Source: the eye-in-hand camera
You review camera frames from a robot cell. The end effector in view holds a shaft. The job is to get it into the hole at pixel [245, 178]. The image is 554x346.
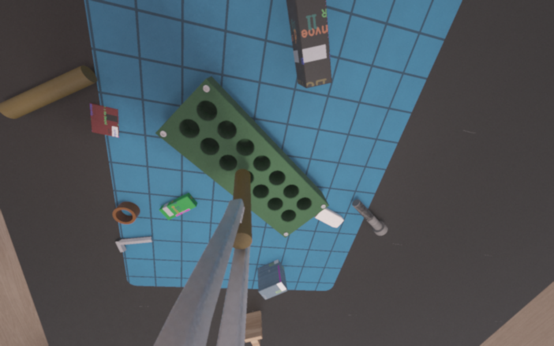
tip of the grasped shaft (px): [242, 175]
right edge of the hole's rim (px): [253, 178]
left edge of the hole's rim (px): [236, 177]
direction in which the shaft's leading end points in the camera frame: [-0.12, -0.51, 0.85]
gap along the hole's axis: 14 mm
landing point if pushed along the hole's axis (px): [243, 169]
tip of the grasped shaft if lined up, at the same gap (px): [244, 184]
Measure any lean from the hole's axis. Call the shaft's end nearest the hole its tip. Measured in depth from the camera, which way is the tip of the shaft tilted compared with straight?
Toward the camera
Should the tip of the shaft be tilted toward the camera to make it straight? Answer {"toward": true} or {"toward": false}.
{"toward": false}
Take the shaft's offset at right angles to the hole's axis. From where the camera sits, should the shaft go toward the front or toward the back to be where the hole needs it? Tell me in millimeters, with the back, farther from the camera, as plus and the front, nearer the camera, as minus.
+10 mm
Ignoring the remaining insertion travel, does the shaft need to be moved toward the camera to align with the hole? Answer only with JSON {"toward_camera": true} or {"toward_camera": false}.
{"toward_camera": false}
